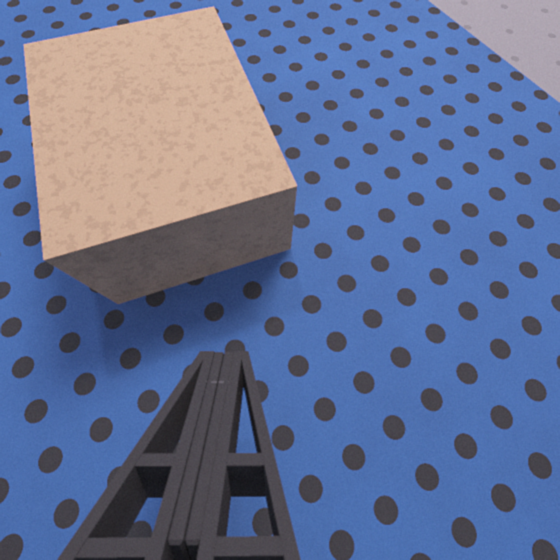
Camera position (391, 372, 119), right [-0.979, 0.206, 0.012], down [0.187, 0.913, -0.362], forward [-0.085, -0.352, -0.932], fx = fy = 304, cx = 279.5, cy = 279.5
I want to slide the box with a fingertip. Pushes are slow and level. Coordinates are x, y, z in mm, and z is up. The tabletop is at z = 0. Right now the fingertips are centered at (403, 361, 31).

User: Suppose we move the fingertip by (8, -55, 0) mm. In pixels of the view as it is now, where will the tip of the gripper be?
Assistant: (178, 207)

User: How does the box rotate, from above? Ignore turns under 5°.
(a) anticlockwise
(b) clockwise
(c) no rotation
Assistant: c

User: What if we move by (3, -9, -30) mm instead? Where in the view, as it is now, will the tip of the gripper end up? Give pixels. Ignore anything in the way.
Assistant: (225, 350)

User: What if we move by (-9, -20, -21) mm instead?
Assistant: (250, 311)

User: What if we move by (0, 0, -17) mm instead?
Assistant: (233, 370)

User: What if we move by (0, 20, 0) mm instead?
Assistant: (237, 445)

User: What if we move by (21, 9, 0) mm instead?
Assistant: (149, 416)
